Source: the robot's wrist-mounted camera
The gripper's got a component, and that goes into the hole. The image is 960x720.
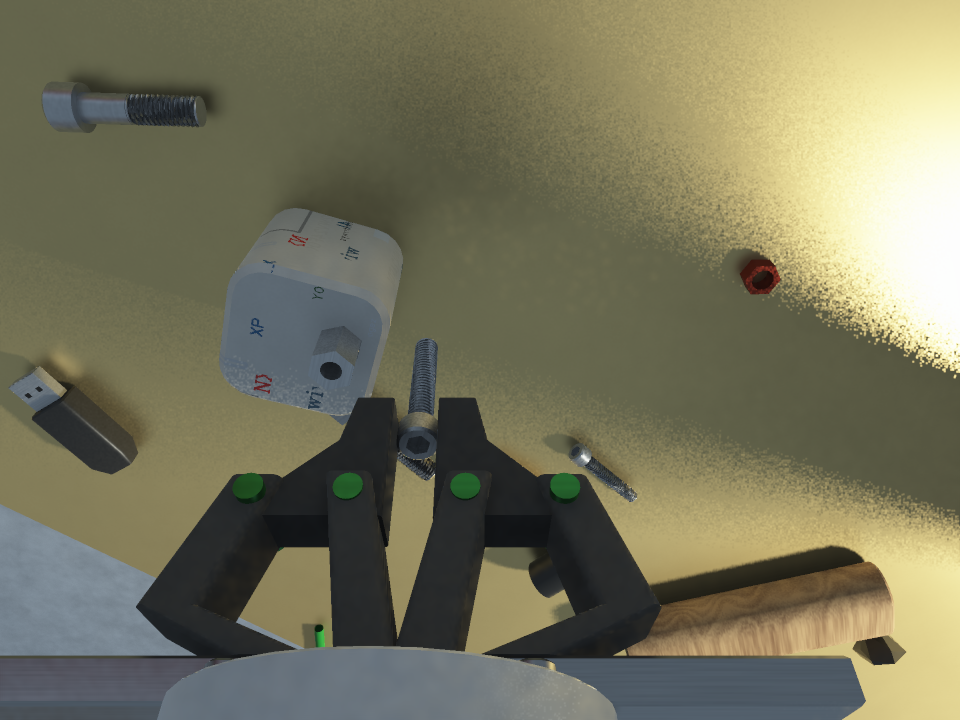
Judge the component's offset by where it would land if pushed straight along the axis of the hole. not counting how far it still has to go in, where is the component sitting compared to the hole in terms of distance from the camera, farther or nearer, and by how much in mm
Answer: nearer, 21.1 mm

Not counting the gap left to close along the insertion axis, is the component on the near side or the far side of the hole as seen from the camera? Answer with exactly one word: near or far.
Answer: near

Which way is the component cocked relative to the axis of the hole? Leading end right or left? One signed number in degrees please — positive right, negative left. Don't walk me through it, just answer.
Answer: -1

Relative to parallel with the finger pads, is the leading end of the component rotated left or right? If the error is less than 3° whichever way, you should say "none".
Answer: none

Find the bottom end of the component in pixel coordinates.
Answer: x=426, y=346

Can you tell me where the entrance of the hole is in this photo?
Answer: x=331, y=371

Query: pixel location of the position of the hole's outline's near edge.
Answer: x=332, y=362

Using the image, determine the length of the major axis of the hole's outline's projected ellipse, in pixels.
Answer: 22

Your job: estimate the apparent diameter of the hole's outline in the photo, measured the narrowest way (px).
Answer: 18

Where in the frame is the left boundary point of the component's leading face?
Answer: x=416, y=344

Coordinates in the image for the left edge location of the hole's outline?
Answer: x=320, y=368

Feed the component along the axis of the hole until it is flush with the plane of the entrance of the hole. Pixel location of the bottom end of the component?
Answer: x=430, y=317
